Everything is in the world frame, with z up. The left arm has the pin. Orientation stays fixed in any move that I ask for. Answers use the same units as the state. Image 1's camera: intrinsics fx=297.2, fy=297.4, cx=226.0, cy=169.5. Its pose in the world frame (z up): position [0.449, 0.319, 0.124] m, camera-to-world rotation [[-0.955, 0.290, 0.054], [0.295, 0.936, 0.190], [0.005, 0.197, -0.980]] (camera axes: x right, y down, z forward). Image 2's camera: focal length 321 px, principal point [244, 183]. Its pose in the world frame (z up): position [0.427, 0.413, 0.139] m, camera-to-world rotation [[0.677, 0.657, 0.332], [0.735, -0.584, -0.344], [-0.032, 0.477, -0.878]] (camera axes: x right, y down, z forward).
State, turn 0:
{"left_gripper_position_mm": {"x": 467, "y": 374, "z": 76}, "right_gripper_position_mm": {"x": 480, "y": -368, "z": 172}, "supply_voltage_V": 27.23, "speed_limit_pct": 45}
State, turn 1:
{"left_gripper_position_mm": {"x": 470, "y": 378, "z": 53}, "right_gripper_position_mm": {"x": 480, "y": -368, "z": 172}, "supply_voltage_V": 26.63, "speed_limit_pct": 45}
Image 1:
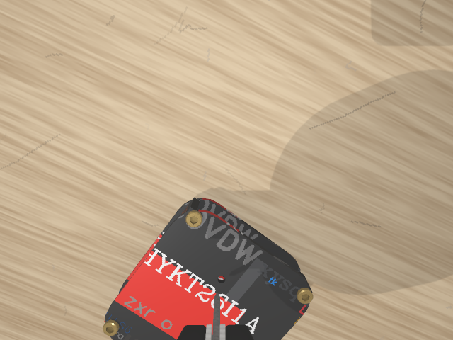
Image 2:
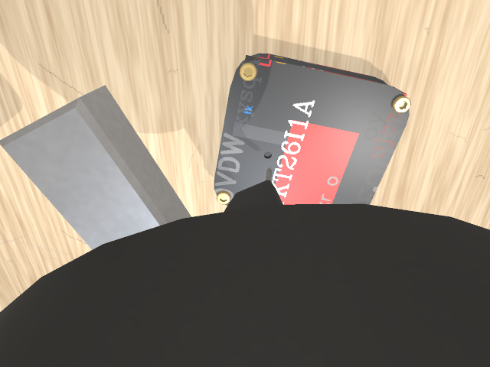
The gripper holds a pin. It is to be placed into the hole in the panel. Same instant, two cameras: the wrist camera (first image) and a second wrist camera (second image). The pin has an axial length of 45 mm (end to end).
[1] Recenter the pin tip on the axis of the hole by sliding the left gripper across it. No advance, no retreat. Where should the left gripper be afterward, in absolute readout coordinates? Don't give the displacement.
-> {"x": 469, "y": 379, "z": 53}

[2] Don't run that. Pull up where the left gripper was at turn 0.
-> {"x": 467, "y": 374, "z": 76}

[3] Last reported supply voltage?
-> 26.63 V

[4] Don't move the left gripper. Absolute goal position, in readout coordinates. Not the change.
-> {"x": 470, "y": 378, "z": 53}
